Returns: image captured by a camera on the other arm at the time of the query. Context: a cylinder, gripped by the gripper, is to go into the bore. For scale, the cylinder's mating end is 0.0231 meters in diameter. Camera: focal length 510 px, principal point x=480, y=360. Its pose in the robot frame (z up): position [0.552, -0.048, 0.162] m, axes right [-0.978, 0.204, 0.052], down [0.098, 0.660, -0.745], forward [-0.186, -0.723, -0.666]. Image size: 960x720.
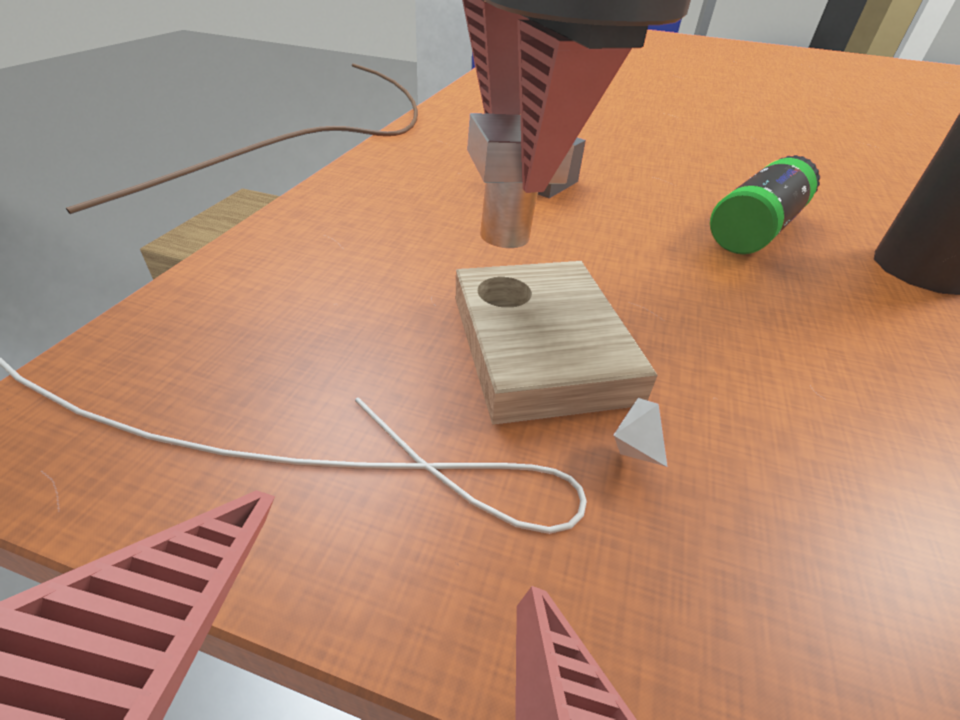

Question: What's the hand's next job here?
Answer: Tilt the cylinder's top 2.5° to the left, pivoting on its tip. Move the cylinder 2.5 mm to the right and 3.3 mm toward the viewer. Then guide it straight in.
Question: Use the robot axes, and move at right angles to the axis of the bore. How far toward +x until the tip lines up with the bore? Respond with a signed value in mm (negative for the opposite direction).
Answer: -1.4
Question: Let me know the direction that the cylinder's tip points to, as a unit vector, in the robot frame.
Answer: [0.05, 0.00, -1.00]
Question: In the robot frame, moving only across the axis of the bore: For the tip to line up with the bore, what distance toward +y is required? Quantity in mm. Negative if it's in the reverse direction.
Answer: +3.8
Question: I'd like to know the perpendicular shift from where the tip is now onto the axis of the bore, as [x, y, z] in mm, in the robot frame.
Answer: [-1.4, 3.8, 0.0]
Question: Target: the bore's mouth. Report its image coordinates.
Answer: x=504, y=291
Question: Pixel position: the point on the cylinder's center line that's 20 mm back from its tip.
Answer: x=510, y=194
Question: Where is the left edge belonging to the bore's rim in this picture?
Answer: x=477, y=289
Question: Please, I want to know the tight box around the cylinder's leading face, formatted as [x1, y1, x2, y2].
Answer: [480, 224, 529, 248]
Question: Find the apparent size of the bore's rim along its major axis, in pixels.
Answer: 55
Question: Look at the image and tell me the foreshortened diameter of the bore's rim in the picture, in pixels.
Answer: 31
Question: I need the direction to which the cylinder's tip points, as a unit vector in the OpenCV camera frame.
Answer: [-0.10, 0.75, 0.65]
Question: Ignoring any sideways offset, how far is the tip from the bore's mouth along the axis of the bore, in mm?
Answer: 28.4 mm
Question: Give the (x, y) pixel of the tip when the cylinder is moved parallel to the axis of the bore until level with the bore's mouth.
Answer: x=499, y=287
